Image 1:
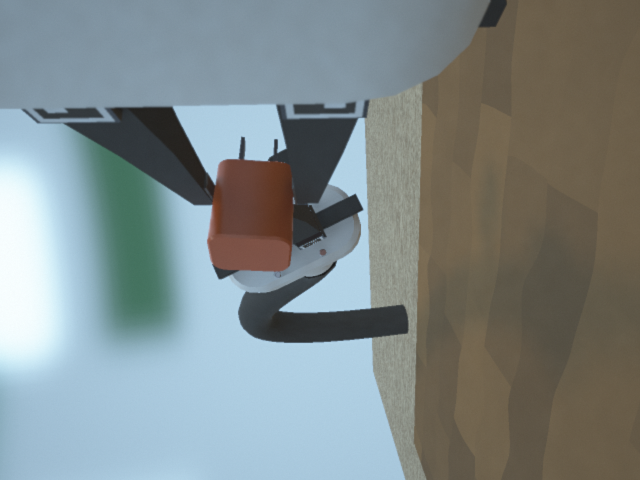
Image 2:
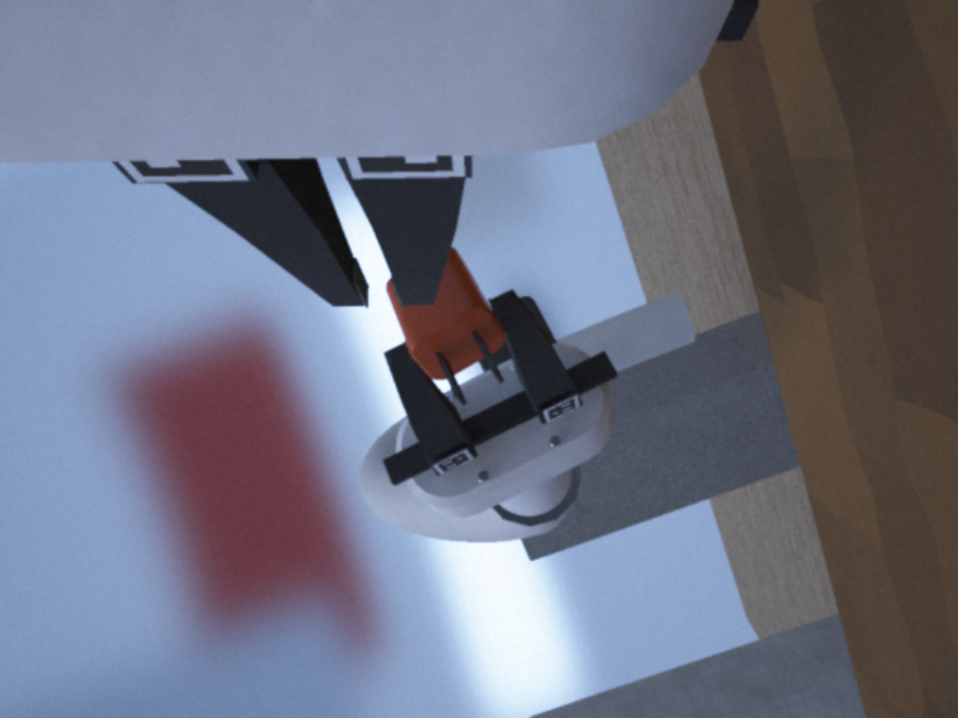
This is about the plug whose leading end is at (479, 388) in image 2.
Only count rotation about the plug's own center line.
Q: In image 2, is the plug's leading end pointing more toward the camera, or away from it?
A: Toward
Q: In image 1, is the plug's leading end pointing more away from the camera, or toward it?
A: Away
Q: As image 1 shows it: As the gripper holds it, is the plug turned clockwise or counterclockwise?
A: Clockwise
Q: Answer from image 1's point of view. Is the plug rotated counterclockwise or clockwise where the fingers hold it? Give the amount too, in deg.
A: 7° clockwise
